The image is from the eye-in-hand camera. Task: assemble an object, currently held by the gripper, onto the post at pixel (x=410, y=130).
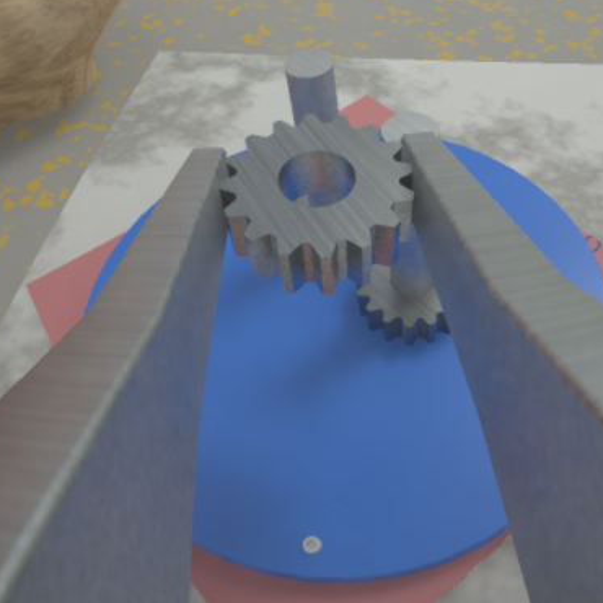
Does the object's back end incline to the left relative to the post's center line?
No
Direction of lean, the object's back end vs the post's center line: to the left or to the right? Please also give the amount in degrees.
4° right
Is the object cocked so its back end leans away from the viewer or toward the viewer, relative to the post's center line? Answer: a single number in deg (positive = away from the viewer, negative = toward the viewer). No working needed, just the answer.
-2
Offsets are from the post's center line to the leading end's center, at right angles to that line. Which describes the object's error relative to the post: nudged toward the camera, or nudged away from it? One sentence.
It's nudged toward the camera.
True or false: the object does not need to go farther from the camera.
False
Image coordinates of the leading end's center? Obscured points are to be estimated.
(320, 219)
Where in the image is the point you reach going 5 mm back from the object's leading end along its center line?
(318, 198)
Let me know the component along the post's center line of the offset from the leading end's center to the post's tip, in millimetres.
5
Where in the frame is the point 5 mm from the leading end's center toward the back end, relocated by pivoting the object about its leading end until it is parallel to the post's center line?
(316, 197)
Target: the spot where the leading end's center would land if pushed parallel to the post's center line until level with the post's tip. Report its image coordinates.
(323, 239)
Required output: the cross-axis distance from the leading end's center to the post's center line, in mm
31
